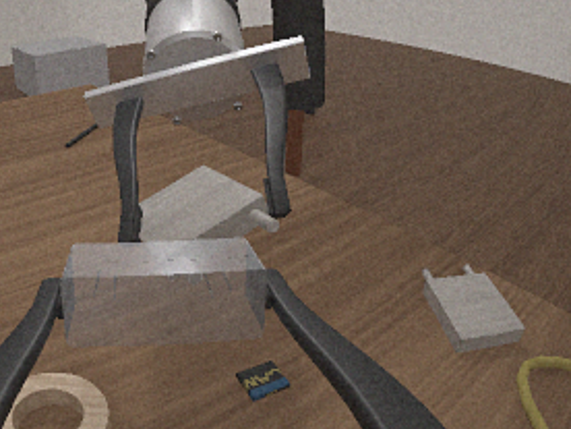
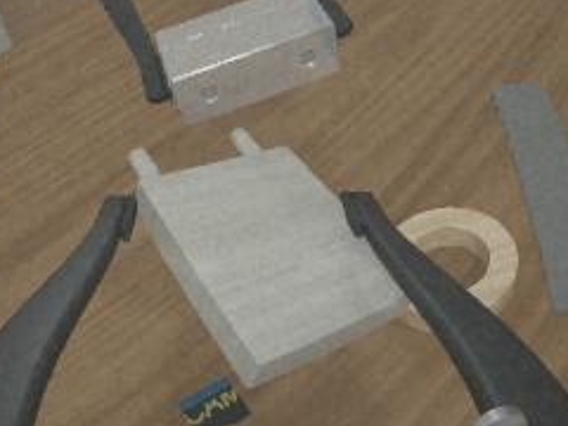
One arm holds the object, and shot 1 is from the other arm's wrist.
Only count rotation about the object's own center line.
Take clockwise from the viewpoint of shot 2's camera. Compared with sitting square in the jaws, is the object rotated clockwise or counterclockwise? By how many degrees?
clockwise, 10 degrees

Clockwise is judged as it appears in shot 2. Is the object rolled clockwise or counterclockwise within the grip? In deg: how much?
clockwise, 10 degrees

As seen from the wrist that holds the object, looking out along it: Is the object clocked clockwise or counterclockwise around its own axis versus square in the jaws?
clockwise

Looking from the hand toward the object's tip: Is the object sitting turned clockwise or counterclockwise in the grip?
clockwise
